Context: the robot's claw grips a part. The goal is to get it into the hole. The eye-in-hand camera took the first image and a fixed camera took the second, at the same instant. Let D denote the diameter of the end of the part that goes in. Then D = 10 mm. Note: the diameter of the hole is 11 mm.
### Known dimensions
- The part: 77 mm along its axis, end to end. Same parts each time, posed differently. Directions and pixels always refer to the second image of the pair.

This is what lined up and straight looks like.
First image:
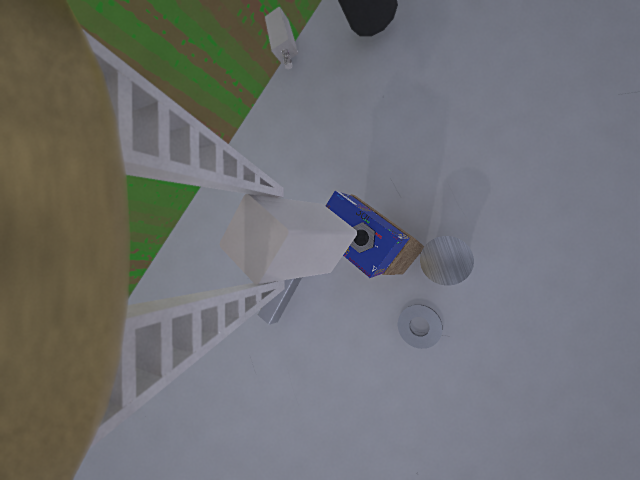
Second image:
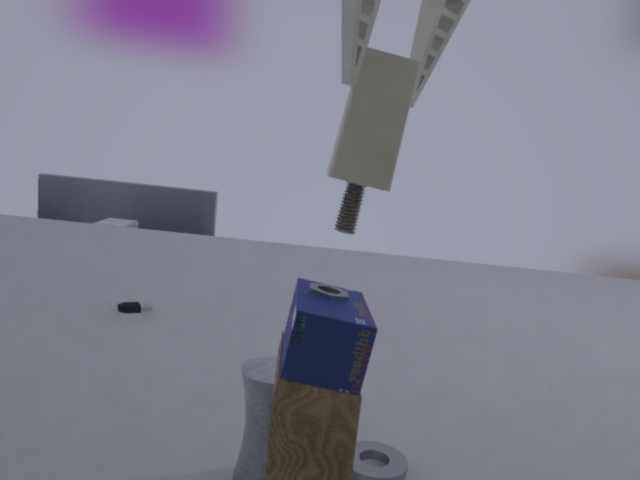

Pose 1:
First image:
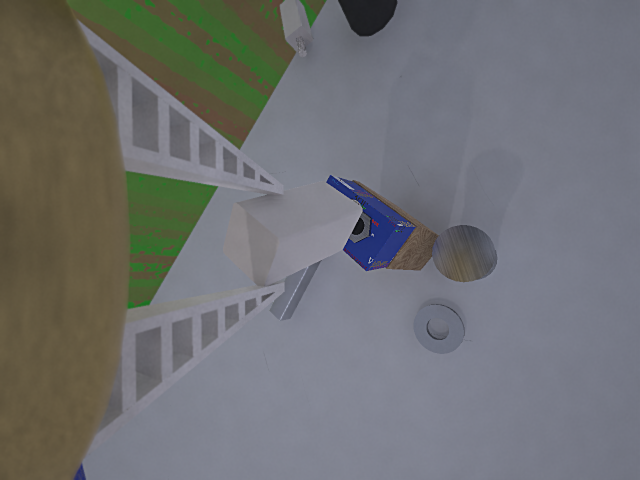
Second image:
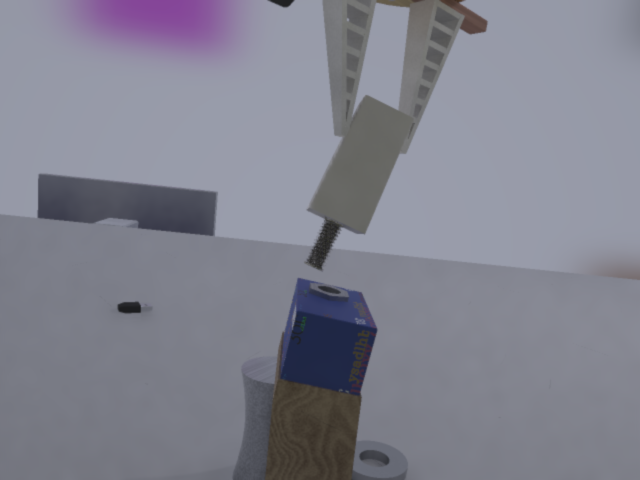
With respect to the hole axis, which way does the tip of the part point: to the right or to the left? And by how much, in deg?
Left, 11 degrees
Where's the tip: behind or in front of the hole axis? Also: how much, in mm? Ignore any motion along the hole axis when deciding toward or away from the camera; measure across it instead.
In front, 3.5 mm
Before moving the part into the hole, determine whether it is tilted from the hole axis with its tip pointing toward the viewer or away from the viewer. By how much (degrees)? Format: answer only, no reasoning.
Toward, 10 degrees
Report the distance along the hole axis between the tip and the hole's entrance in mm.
9.0 mm

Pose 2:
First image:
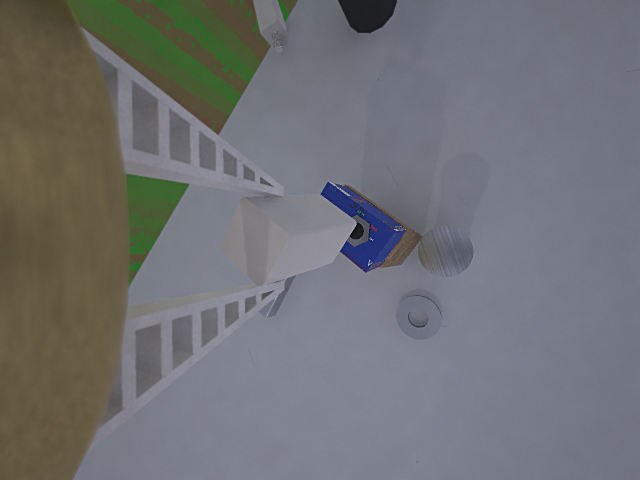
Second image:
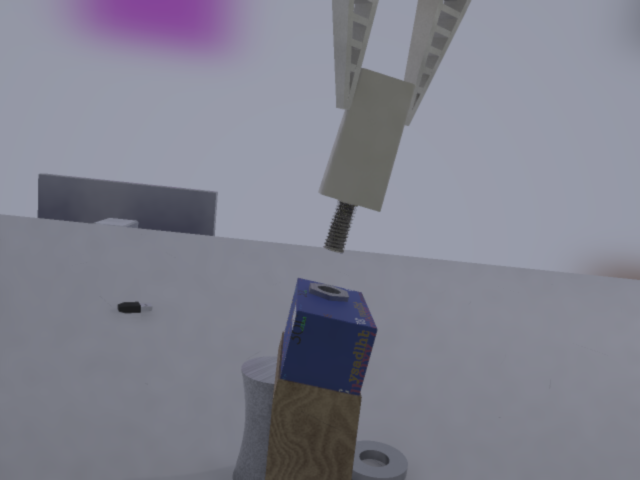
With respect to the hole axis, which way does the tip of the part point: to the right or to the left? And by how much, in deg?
Left, 3 degrees
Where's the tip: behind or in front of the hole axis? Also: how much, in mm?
In front, 2.8 mm
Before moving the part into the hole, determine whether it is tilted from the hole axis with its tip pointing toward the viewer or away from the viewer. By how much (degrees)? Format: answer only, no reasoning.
Toward, 3 degrees
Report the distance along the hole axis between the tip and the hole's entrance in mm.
18.7 mm

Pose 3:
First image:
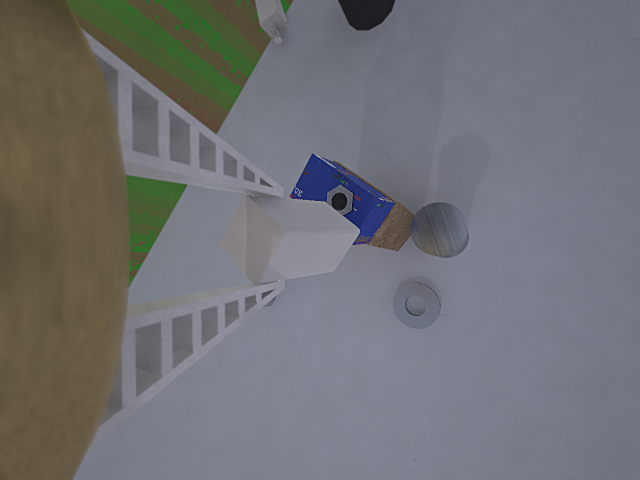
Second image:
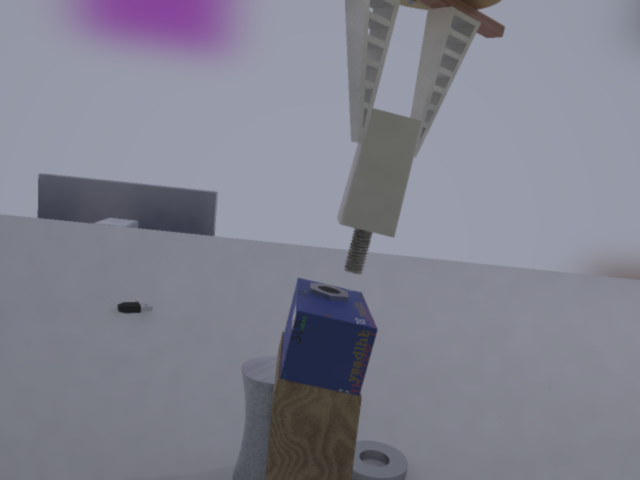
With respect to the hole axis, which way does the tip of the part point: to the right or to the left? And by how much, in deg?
0 degrees
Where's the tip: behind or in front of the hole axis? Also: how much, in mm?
Behind, 20.9 mm
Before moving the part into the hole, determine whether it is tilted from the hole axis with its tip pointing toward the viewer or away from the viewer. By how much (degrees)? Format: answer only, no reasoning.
0 degrees
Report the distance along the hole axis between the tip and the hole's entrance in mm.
7.0 mm

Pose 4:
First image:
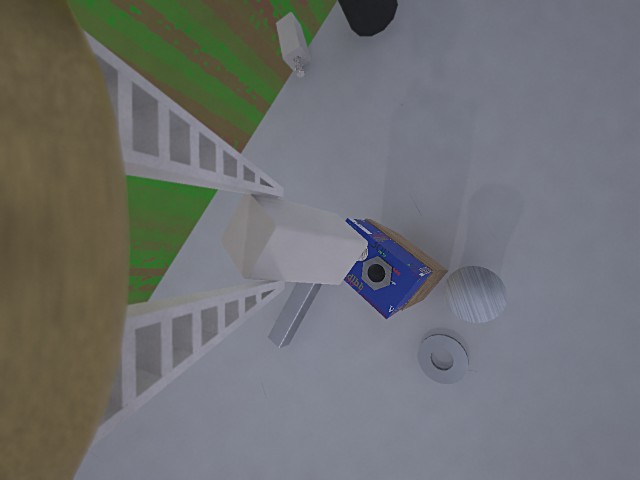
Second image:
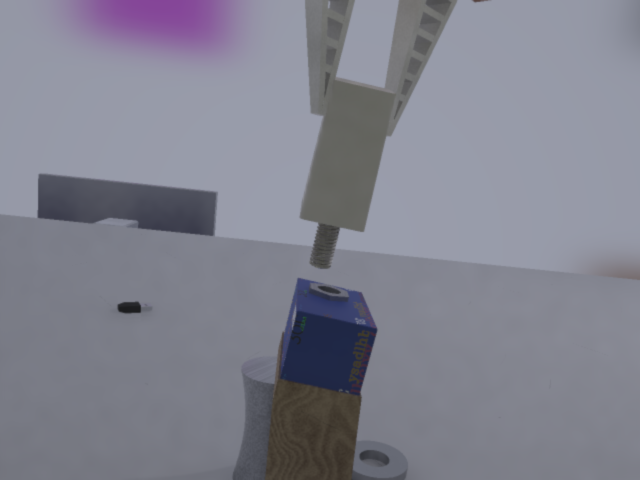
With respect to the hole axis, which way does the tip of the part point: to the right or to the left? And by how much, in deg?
0 degrees
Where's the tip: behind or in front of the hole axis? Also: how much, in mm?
In front, 11.5 mm
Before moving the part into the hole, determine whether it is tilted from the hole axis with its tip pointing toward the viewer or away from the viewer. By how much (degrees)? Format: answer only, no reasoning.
Away, 11 degrees
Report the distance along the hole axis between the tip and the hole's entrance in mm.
12.5 mm

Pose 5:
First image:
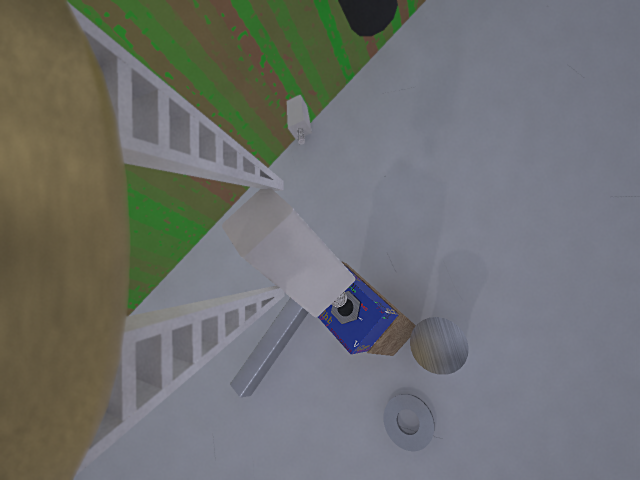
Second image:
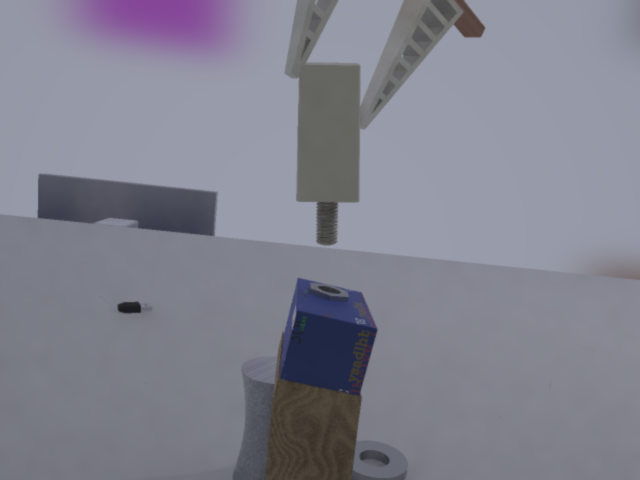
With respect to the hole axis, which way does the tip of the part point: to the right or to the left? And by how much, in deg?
Right, 12 degrees
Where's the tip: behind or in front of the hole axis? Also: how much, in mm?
Behind, 1.4 mm
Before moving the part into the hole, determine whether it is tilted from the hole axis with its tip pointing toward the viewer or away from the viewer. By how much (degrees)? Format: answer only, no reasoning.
Away, 12 degrees
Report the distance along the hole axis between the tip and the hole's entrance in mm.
20.9 mm
